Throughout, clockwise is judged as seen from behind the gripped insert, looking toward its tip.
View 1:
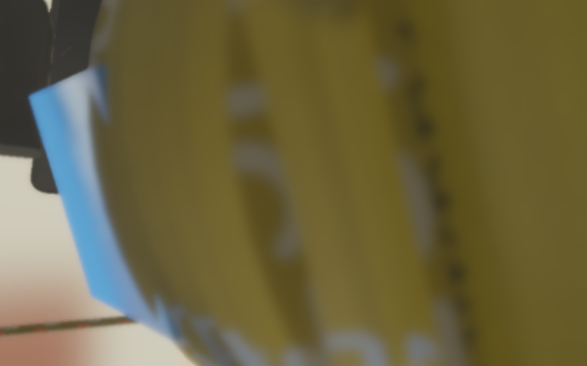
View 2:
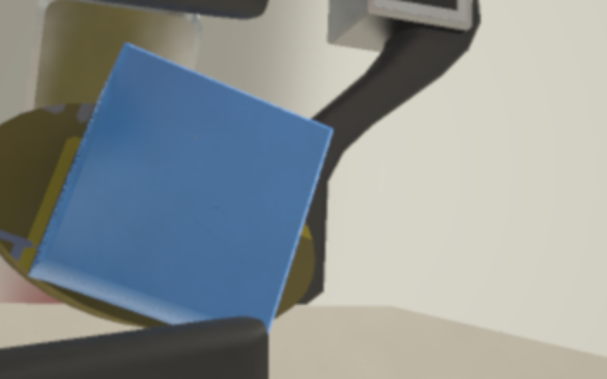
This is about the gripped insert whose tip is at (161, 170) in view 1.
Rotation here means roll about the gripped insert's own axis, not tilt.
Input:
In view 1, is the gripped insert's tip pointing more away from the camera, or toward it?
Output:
Away
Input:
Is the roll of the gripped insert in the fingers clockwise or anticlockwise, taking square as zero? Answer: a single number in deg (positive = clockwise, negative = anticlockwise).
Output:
-15.4
